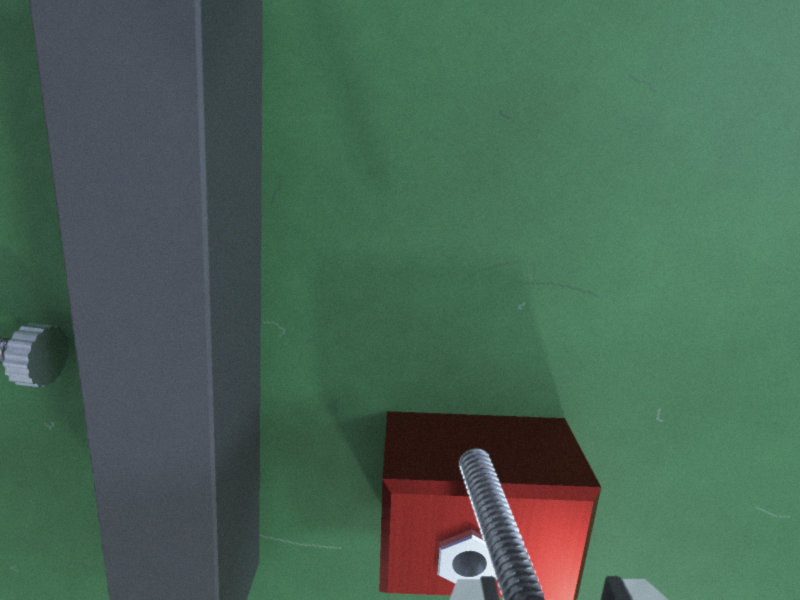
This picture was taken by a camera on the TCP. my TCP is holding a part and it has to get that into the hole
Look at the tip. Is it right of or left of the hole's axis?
Right
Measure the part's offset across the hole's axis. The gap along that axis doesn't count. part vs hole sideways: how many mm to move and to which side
4.2 mm, left
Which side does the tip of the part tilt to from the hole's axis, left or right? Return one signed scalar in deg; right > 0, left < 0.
-7
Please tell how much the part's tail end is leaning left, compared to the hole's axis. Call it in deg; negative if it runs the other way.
-7
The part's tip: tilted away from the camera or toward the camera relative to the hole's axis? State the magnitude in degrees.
Toward, 7°
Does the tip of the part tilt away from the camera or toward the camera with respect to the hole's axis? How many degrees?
Toward, 7°
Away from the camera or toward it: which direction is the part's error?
Toward the camera.
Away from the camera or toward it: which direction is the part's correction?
Away from the camera.
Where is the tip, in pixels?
(473, 459)
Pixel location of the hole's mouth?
(469, 564)
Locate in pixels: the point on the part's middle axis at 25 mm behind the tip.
(517, 580)
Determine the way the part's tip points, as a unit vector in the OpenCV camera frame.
[-0.13, -0.42, 0.90]
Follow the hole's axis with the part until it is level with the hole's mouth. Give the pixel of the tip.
(472, 454)
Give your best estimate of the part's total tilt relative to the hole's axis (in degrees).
10°
